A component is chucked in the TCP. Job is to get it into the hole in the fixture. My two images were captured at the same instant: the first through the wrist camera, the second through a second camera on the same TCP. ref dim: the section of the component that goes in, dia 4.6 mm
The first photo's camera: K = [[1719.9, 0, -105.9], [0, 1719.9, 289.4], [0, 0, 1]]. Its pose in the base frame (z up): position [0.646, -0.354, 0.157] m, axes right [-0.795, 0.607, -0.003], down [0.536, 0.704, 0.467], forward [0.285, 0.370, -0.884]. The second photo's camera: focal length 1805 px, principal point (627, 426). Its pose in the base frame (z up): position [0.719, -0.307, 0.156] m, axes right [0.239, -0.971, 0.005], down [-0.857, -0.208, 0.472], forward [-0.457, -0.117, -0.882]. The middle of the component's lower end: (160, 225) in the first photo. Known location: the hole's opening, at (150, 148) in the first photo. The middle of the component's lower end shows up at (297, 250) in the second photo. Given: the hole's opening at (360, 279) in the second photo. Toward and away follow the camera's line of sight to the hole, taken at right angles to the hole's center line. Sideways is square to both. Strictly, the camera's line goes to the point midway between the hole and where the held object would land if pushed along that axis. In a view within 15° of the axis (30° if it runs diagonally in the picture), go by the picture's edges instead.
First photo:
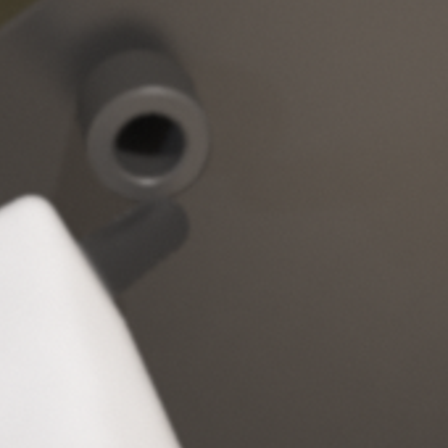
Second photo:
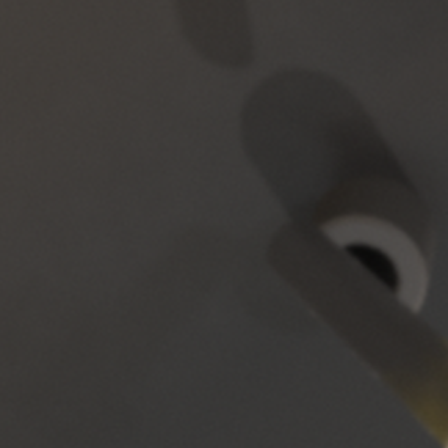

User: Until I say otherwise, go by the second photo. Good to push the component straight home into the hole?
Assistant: No. Swing the component's tail end 23° to the left and 14° further from the camera, pivoting on its leading end. Shift the component 5 mm to the right and 2 mm further from the camera. Then push it straight in.
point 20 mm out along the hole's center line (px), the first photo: (188, 265)
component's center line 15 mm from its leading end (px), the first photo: (107, 262)
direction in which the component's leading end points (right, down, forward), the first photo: [0.39, -0.21, 0.90]
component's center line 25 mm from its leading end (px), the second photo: (423, 370)
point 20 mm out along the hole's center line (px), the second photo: (320, 403)
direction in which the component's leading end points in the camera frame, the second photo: [-0.45, -0.37, 0.81]
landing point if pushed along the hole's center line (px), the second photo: (303, 235)
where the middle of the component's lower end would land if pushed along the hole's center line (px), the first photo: (155, 208)
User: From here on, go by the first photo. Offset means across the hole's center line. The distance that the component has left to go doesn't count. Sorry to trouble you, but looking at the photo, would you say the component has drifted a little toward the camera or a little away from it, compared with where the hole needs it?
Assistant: away
